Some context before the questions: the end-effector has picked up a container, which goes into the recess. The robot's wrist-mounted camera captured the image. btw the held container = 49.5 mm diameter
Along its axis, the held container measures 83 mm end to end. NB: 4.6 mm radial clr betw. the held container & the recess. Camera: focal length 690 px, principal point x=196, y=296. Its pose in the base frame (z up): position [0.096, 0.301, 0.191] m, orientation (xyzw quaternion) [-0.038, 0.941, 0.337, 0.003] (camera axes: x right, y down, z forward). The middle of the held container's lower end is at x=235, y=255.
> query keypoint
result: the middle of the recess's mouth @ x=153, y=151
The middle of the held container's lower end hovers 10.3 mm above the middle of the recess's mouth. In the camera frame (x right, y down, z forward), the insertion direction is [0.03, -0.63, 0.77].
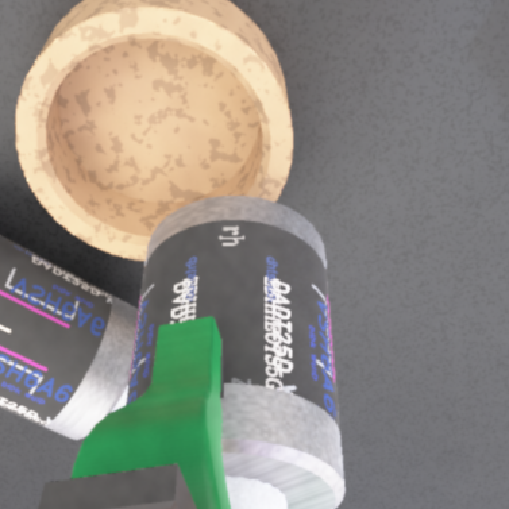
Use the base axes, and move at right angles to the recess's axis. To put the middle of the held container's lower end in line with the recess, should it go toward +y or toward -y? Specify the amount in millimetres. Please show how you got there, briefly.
Move to the right ≈ -24.0 mm, along [-1.00, -0.02, 0.00]
Move further from the camera ≈ -25.3 mm, along [-0.02, 1.00, 0.00]
y: -24.0 × -0.02 + -25.3 × 1.0 = -24.8 mm
Answer: 24.8 mm -y

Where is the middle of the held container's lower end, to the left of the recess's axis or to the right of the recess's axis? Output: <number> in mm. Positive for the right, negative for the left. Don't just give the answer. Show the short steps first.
Leading end at x=235, y=255, recess at x=153, y=151
Gap along the axis ≈ 10.3 mm
Pushed straight in, it lands at x=234, y=235
Its miss has a component of 85.9 px to the right
Scale that way ≈ 3.57 px/mm
Offset = 85.9 / 3.57 = 24.1 mm
Answer: 24.1

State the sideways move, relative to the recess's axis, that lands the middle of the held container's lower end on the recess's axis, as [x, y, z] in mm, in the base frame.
[24.5, -24.9, 0.0]

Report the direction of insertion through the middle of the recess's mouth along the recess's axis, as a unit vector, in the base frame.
[0.00, 0.00, -1.00]

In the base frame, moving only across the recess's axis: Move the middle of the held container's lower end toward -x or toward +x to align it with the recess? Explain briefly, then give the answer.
Move to the right ≈ -24.0 mm, along [-1.00, -0.02, 0.00]
Move further from the camera ≈ -25.3 mm, along [-0.02, 1.00, 0.00]
x: -24.0 × -1.0 + -25.3 × -0.02 = 24.5 mm
Answer: +x

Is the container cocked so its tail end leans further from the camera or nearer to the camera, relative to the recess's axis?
Further

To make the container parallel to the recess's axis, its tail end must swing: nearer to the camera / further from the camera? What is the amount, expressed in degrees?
12 degrees nearer

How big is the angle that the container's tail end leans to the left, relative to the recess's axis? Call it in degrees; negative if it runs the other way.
1

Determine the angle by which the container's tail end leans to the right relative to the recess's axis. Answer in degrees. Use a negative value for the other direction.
-1

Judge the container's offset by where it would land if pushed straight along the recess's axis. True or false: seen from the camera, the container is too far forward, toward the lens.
False

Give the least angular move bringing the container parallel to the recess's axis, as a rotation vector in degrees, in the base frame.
[12, -1, 0]
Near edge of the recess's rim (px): x=155, y=41
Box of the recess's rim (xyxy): [44, 42, 262, 240]
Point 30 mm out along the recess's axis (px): x=143, y=211
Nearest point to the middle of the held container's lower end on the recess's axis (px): x=150, y=170
